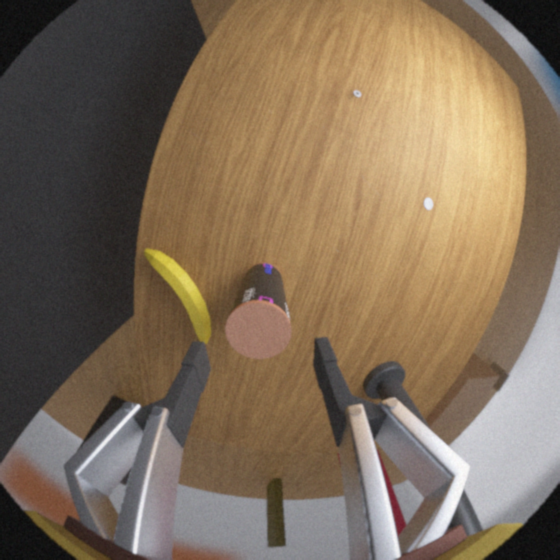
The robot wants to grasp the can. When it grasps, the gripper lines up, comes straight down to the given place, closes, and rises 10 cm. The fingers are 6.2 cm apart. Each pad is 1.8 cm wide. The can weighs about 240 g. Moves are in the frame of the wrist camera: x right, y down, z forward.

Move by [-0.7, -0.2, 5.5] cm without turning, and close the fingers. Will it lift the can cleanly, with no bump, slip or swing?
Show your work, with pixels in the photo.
Open fingertips: [220, 330] and [294, 328]
Their height above the table: 12.7 cm
Way in: clear.
The fingers overlap it by 0.7 cm from their tips.
Width at the pads: 5.2 cm
Once gripped, the pads press on it head-on.
Weight: about 240 g
Center of mass: [261, 300], 0.2 cm horizontally from the middle of where it's gripped
The pads can hold that.
Answer: Yes.

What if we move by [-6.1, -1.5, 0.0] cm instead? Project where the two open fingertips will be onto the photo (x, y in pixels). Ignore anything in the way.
[126, 323] and [208, 325]

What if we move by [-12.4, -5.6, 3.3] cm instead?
[100, 267] and [150, 262]

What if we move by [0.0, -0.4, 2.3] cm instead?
[218, 338] and [308, 335]

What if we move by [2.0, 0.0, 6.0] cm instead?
[253, 333] and [325, 328]
